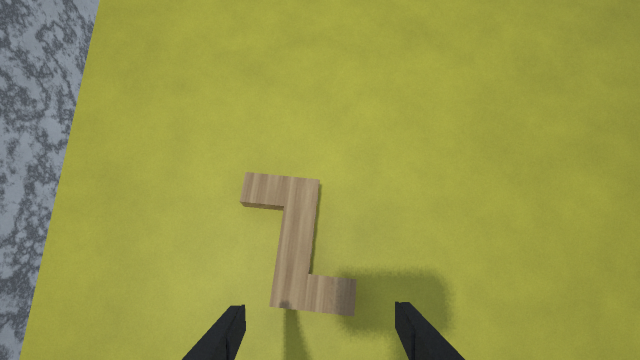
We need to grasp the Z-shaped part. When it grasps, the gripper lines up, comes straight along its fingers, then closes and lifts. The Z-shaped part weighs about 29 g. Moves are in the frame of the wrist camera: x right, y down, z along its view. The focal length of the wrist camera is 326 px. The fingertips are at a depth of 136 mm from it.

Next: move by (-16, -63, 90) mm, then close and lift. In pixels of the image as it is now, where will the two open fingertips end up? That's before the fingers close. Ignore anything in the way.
(252, 171) and (341, 169)

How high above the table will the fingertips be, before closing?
26 mm

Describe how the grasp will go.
The fingers miss it, and close on air.
